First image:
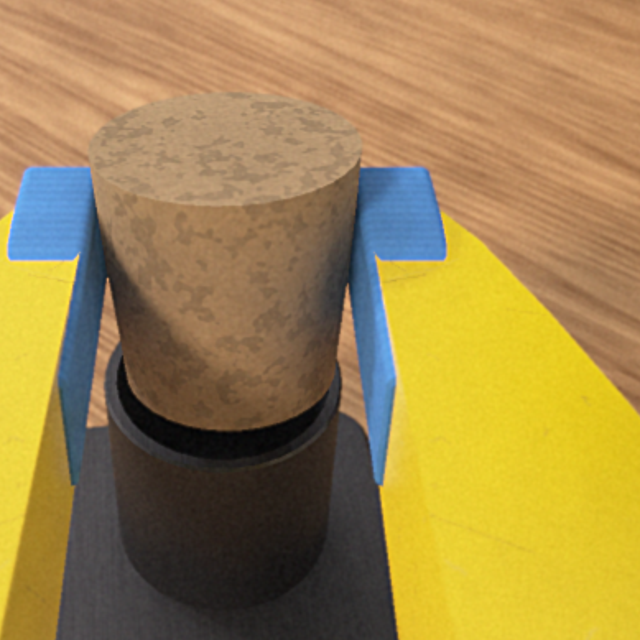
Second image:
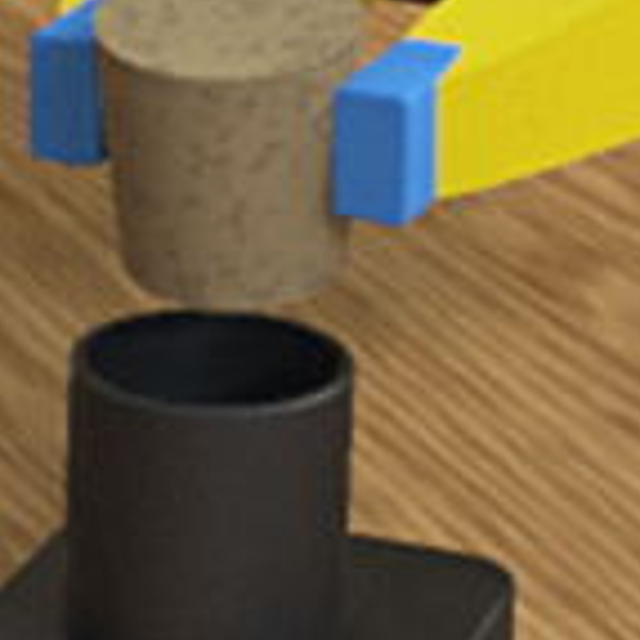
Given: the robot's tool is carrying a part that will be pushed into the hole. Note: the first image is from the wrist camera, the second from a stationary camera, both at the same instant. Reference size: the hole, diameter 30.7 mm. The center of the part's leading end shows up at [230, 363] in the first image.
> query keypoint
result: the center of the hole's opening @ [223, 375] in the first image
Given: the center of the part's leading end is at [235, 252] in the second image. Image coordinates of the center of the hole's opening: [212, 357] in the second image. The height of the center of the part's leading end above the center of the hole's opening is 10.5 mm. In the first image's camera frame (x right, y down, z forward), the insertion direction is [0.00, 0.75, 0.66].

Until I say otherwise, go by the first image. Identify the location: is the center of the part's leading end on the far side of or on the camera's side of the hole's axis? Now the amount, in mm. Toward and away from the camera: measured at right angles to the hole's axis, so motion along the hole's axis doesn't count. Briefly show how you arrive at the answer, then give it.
The first image: lower end at [230, 363], hole at [223, 375]
The second image: lower end at [235, 252], hole at [212, 357]
Let g be the gap along the axis, d the offset away from the first image's camera, and s the offset to the right in the first image
s ≈ 1.0 mm
In the first image it looks 1.5 mm out along the axis: 0.68 g + 0.73 d = 1.5
In the second image it looks 12.5 mm out along the axis: 0.93 g - 0.32 d + 0.15 s = 12.5
Solving: g = 10.6 mm, d = -7.8 mm
Final answer: camera's side, 7.8 mm
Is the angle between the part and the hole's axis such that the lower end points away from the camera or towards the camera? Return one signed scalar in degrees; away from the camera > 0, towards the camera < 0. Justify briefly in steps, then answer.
Lower end at [230, 363]
30 mm back along its center line: [225, 156]
If it were straight, that would be at [231, 181]
The difference has a component of 28.7 px away from the camera
At about 5.12 px/mm, that's 28.7 / 5.12 = 5.6 mm
Its top leans asin(5.6 / 30) = 11° that way, so its lower end points towards the camera
Final answer: -11
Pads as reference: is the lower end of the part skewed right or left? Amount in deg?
right, 1°
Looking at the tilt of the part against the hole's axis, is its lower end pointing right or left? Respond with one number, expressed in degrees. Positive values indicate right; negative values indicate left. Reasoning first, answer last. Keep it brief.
Lower end at [230, 363]
30 mm back along its center line: [225, 156]
If it were straight, that would be at [231, 181]
The difference has a component of 5.9 px left
At about 8.61 px/mm, that's 5.9 / 8.61 = 0.7 mm
Its top leans asin(0.7 / 30) = 1° that way, so its lower end points right
Final answer: 1
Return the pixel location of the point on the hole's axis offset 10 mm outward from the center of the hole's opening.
[222, 325]
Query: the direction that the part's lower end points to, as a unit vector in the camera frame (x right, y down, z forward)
[0.02, 0.86, 0.51]
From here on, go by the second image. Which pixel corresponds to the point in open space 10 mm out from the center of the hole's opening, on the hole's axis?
[215, 277]
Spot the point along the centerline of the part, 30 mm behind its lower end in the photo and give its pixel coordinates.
[228, 29]
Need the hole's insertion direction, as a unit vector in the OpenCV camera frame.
[-0.03, 0.99, 0.16]
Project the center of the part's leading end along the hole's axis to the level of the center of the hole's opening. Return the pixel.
[232, 335]
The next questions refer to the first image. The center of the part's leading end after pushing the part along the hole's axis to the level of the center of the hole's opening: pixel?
[230, 415]
